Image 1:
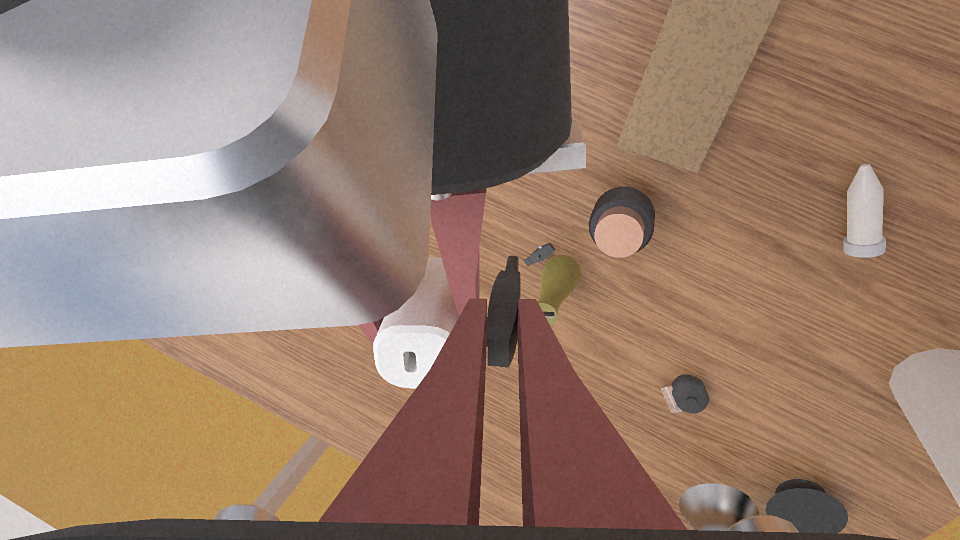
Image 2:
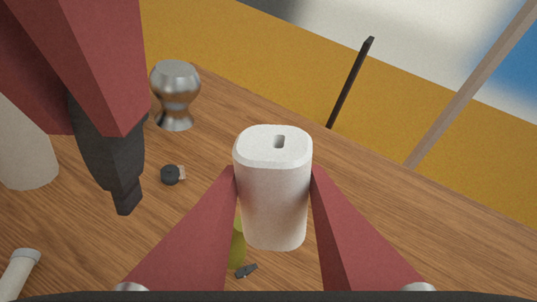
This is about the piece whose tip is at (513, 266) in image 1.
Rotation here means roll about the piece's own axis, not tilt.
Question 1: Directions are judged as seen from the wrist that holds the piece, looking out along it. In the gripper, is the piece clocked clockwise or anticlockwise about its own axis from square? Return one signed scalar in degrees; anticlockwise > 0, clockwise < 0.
0.4

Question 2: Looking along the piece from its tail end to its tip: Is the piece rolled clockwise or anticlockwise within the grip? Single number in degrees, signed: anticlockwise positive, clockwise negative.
0.4
